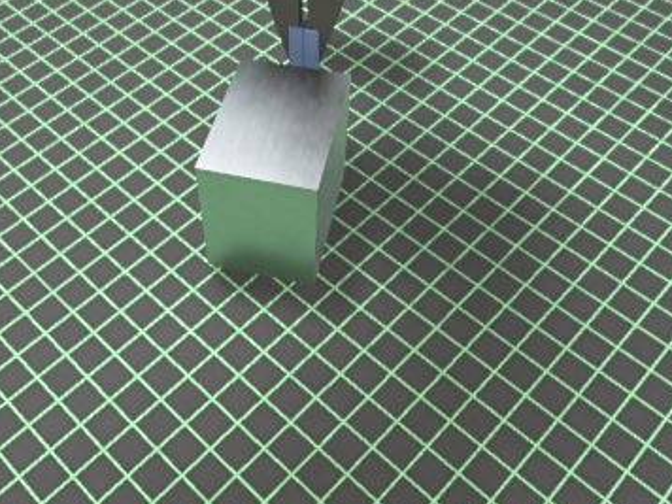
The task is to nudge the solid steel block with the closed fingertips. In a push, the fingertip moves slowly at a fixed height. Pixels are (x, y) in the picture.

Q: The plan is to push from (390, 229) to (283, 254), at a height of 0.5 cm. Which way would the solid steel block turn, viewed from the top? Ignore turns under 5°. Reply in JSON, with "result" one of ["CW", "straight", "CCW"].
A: {"result": "CW"}
